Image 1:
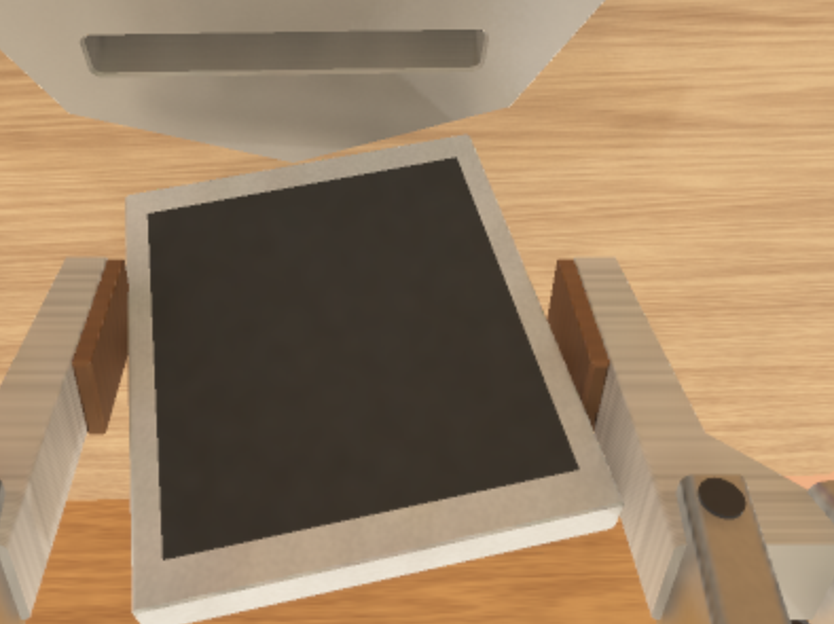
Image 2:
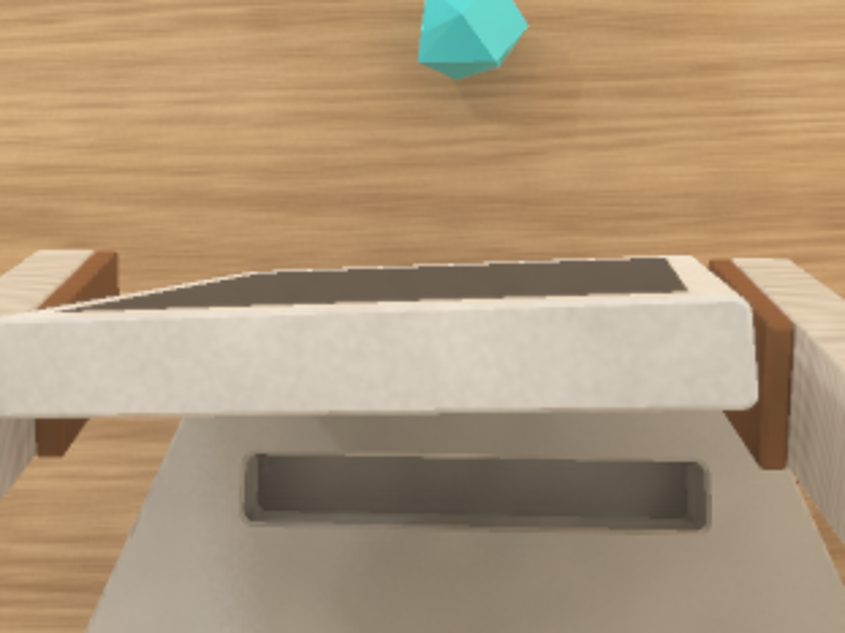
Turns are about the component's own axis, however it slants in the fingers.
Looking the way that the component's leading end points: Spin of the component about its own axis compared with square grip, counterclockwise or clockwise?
counterclockwise

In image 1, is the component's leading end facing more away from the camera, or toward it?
away

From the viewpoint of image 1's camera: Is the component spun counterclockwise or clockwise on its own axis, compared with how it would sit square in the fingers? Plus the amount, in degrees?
counterclockwise, 3°

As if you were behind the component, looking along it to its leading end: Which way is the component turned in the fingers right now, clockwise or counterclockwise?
counterclockwise

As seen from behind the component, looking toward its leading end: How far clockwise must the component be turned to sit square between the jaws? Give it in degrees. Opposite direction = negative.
3
